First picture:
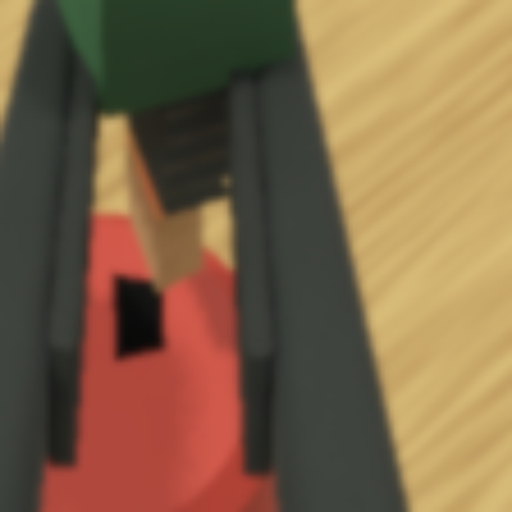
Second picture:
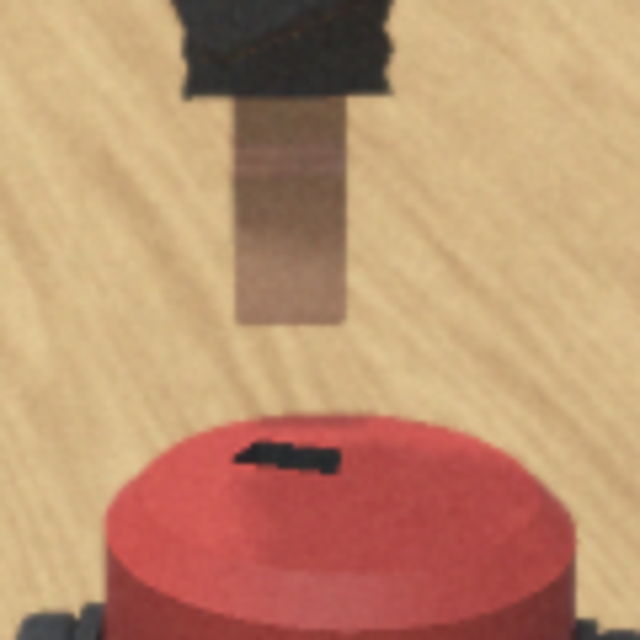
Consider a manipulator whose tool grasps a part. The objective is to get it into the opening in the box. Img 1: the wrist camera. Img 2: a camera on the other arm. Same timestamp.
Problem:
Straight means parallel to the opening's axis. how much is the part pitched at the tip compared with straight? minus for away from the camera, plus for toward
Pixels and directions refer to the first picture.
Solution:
+2°
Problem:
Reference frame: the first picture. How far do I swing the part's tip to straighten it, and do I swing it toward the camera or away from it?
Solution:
2°, away from the camera
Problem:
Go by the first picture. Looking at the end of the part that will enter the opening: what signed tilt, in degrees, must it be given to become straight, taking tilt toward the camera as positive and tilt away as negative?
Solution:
-2°
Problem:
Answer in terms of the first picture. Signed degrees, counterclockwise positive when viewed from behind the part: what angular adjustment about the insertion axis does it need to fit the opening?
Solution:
-18
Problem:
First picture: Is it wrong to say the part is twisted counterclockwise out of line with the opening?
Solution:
No
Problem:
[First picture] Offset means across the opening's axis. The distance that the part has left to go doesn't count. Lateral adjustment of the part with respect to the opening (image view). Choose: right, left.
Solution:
Left
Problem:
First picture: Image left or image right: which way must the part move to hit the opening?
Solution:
Image left
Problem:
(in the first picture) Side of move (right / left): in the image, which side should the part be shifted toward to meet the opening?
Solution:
Left
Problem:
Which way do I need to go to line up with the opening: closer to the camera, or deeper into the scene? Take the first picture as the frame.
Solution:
Closer to the camera.
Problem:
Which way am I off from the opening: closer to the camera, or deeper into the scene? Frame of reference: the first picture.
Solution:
Deeper into the scene.
